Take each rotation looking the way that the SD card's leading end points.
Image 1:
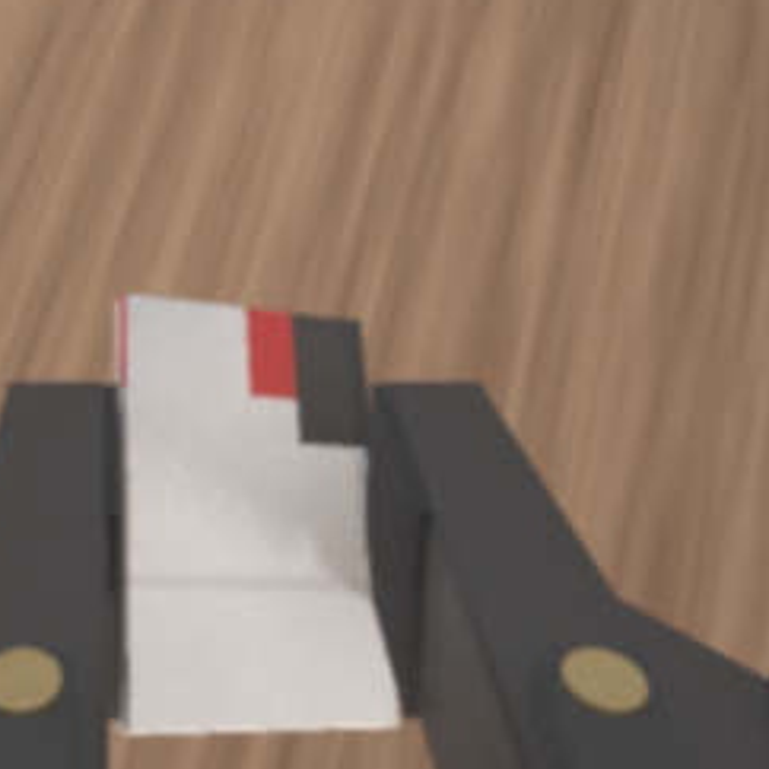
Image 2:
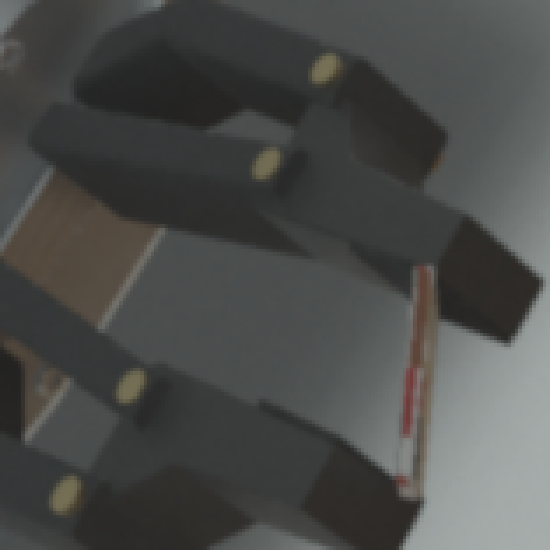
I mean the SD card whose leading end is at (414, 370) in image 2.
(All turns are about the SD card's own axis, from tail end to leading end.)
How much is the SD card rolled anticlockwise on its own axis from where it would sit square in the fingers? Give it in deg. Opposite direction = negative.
-25
